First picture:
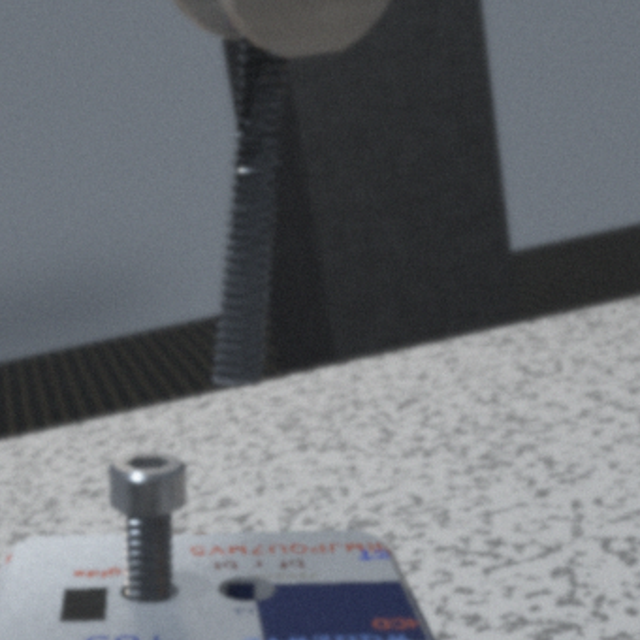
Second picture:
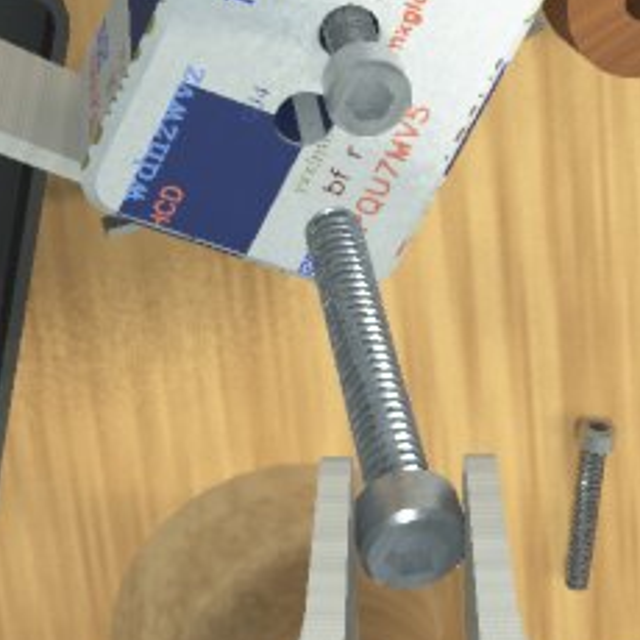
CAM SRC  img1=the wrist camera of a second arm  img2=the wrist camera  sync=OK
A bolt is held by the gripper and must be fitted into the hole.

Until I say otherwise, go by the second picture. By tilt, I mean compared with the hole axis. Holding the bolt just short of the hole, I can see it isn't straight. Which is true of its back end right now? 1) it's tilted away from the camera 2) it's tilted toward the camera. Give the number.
1

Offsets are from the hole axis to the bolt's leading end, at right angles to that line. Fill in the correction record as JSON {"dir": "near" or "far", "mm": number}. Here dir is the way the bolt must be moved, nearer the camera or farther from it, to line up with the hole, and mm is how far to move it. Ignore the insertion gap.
{"dir": "far", "mm": 1.3}

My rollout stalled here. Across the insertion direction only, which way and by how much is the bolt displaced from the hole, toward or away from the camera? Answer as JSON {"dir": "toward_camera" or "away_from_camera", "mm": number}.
{"dir": "toward_camera", "mm": 1.3}
